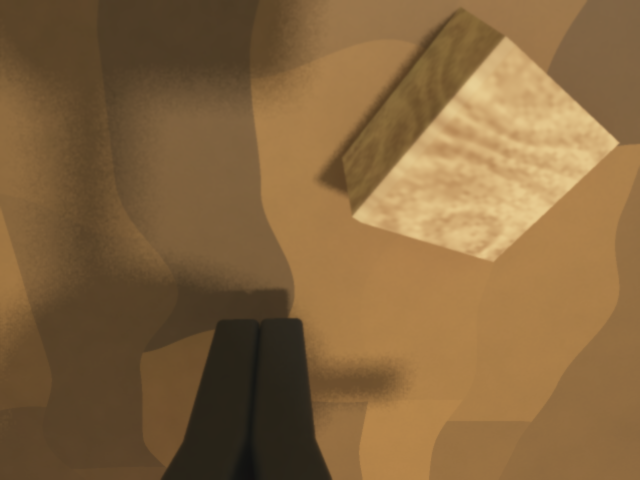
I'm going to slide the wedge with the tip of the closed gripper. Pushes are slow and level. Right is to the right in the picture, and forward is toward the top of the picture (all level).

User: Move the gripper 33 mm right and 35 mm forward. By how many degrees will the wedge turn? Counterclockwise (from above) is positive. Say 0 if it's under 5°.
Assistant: 0

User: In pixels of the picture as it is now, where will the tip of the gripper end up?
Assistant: (428, 218)

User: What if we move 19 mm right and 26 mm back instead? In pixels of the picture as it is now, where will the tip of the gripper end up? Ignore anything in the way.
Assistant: (343, 430)
